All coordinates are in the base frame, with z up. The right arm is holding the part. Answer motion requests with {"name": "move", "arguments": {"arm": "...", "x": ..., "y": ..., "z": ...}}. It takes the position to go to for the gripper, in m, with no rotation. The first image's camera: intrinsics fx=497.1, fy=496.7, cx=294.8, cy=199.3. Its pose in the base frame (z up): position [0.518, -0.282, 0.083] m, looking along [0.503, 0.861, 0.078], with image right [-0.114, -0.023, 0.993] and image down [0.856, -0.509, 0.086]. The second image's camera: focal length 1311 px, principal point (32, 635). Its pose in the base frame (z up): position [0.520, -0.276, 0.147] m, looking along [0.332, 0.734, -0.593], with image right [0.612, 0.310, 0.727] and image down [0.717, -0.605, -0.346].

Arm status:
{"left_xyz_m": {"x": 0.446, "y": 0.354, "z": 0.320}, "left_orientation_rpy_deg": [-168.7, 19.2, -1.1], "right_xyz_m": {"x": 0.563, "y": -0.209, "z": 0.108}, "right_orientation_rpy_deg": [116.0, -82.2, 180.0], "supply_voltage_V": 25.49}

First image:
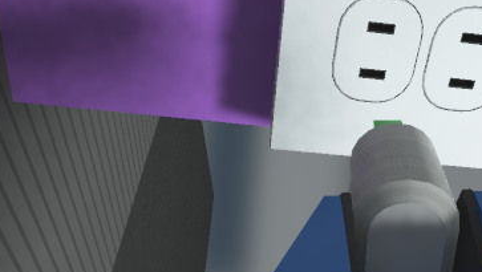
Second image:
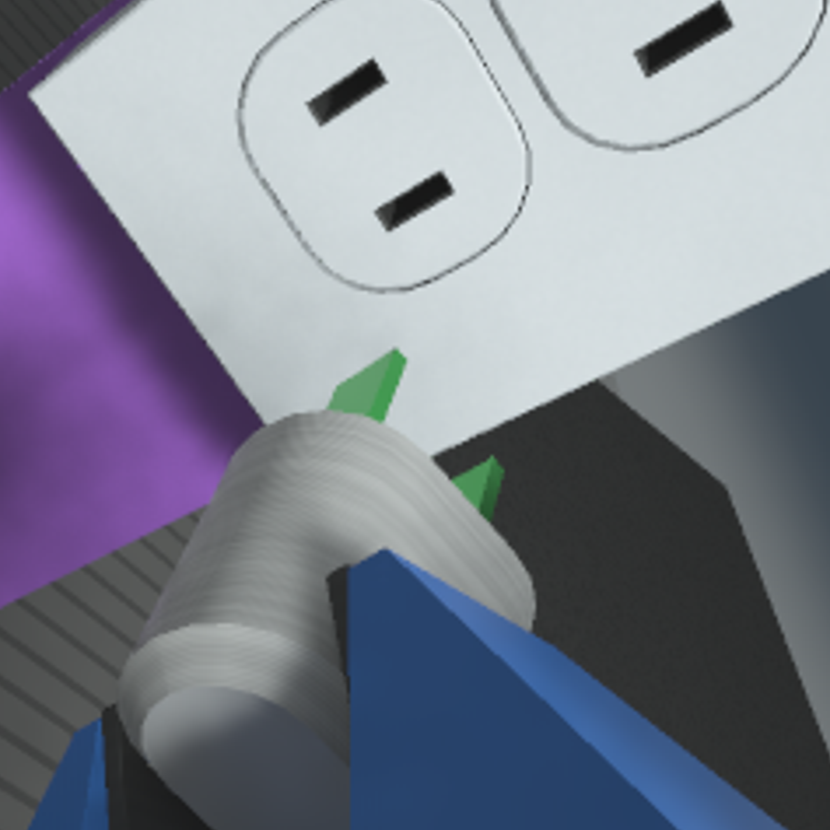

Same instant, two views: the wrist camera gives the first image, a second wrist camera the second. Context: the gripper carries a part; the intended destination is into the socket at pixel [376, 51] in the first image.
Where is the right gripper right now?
{"x": 0.563, "y": -0.209, "z": 0.108}
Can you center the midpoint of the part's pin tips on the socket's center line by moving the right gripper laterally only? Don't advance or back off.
{"name": "move", "arguments": {"arm": "right", "x": 0.549, "y": -0.209, "z": 0.109}}
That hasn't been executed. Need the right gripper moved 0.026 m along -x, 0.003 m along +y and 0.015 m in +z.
{"name": "move", "arguments": {"arm": "right", "x": 0.537, "y": -0.206, "z": 0.123}}
